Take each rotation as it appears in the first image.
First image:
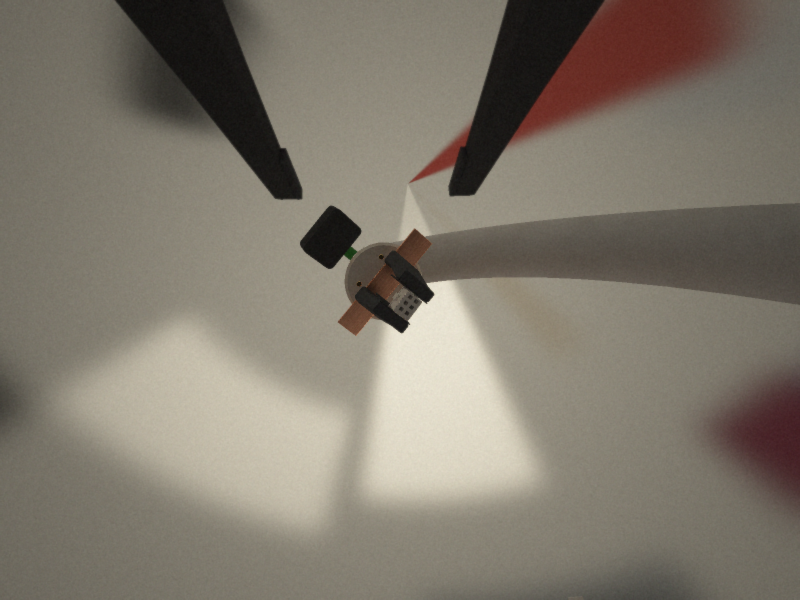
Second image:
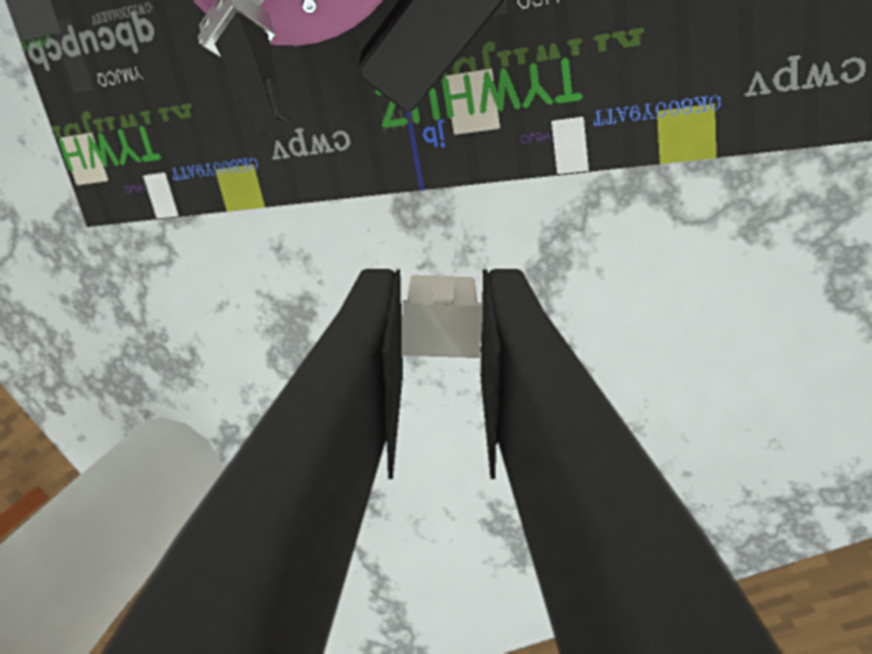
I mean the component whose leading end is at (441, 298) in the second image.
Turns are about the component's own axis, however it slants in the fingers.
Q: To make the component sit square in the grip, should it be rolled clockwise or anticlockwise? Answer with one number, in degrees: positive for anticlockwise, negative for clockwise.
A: -2.3
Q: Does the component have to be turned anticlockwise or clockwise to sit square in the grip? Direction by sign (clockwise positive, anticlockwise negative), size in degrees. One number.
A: 2.3
